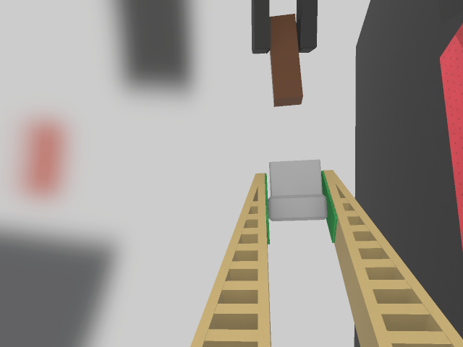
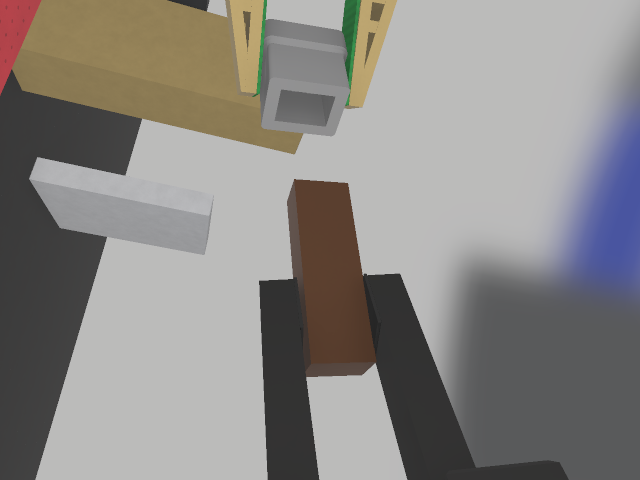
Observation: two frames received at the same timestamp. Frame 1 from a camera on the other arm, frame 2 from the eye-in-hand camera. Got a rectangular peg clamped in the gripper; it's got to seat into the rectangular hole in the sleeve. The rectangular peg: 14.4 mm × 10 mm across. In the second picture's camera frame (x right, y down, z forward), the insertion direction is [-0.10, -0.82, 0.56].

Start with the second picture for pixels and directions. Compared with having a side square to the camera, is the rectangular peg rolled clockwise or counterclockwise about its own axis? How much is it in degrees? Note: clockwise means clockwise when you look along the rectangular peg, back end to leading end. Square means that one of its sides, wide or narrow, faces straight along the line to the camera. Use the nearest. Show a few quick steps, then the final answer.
Across its leading end, its midline runs from (290, 190) to (342, 194)
Square to the camera, that would run from (290, 195) to (343, 189)
So it's rolled about 18° clockwise
Answer: clockwise, 18°

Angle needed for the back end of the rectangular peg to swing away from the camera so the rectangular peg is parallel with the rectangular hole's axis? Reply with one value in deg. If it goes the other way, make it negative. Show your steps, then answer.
If it were straight, the rectangular peg would be seen about 50° from end-on
It's seen about 54° from end-on
Its back end leans 54 - 50 = 4° away from the camera, so its leading end points towards the camera
Answer: -4

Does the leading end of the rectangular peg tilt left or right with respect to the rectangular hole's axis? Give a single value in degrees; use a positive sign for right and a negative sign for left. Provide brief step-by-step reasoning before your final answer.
Leading end at (316, 192)
30 mm back along its center line: (329, 295)
If it were straight, that would be at (328, 291)
The difference has a component of 0.0 px left
At about 4.28 px/mm, that's 0.0 / 4.28 = 0.0 mm
Its back end leans asin(0.0 / 30) = 0° that way
Answer: 0

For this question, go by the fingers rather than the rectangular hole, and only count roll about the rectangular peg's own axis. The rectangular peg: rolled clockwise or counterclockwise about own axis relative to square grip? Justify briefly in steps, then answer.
Across its leading end, its midline runs from (290, 190) to (342, 194)
Square in the fingers, that would run from (289, 193) to (343, 191)
So it's rolled about 9° clockwise
Answer: clockwise

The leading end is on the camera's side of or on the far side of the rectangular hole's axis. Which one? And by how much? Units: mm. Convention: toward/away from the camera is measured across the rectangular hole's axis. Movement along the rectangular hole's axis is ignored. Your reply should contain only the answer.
far side, 0.3 mm

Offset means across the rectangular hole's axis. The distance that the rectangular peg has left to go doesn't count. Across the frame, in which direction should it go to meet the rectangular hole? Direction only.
left
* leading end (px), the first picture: (288, 101)
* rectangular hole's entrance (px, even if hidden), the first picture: (293, 164)
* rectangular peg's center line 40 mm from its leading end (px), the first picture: (282, 33)
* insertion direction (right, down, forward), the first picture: [0.03, 0.99, -0.14]
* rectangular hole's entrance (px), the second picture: (304, 108)
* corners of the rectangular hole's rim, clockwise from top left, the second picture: (281, 89), (335, 96), (325, 126), (274, 120)
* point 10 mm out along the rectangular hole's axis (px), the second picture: (307, 131)
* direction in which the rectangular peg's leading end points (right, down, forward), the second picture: [-0.10, -0.86, 0.50]
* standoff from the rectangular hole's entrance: 32.9 mm
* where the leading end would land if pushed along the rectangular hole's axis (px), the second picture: (307, 109)
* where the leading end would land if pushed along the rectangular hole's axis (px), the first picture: (291, 164)
